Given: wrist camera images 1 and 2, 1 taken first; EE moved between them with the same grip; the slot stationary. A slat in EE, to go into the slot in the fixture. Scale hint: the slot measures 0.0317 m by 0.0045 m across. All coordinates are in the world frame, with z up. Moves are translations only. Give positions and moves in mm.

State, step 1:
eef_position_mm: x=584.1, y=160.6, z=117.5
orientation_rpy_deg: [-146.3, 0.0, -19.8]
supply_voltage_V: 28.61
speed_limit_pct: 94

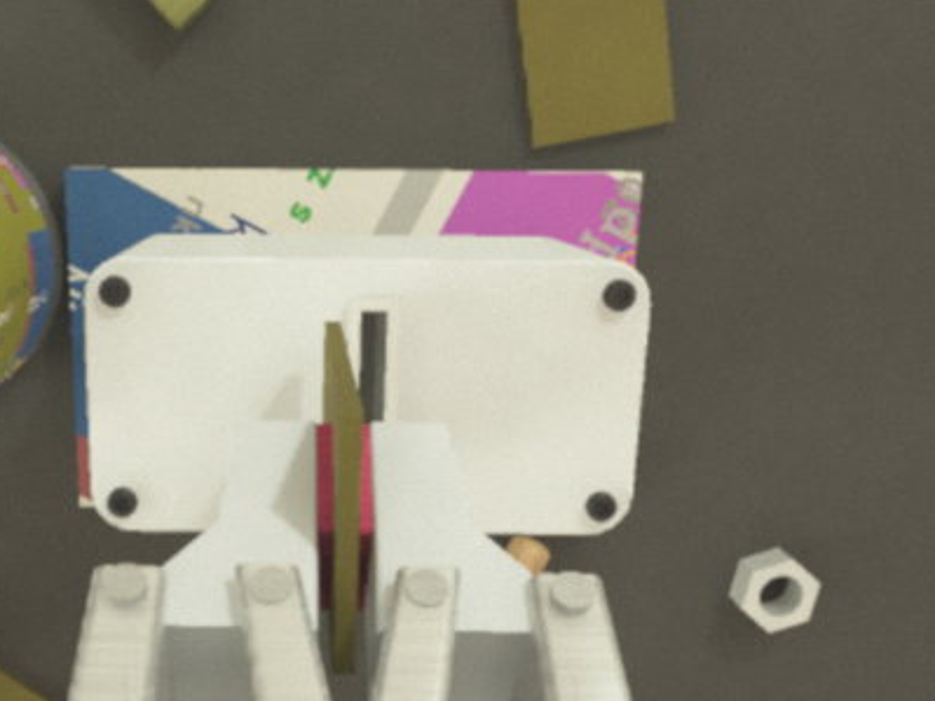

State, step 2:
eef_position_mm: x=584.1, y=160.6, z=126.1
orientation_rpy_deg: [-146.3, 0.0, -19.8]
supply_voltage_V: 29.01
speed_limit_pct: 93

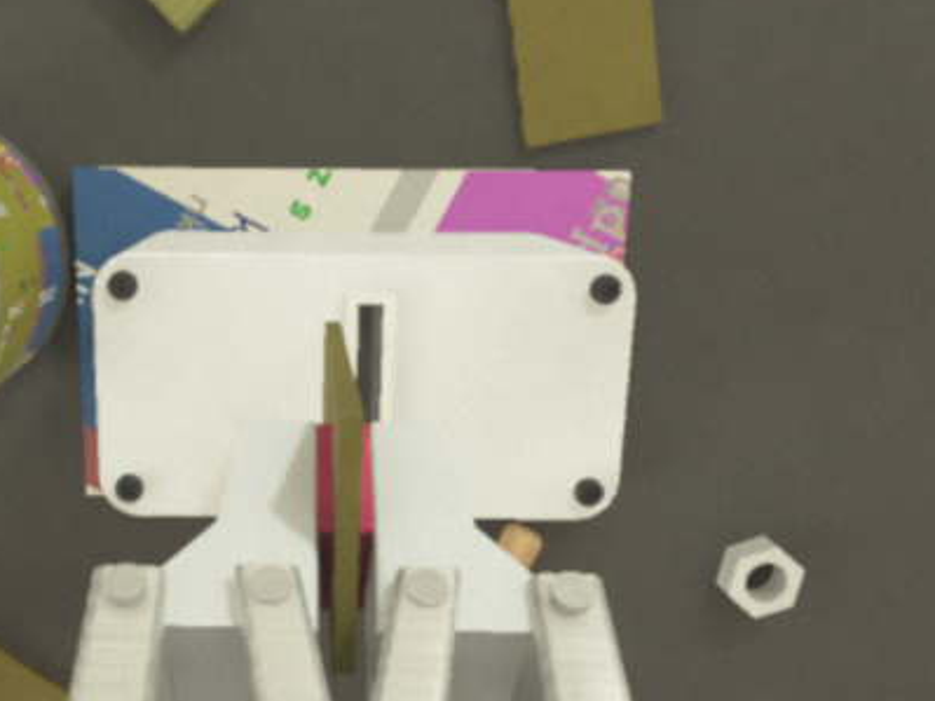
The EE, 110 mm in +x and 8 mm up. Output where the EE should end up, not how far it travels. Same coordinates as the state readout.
x=694.1, y=160.6, z=134.1
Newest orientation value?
[-146.3, 0.0, -19.8]
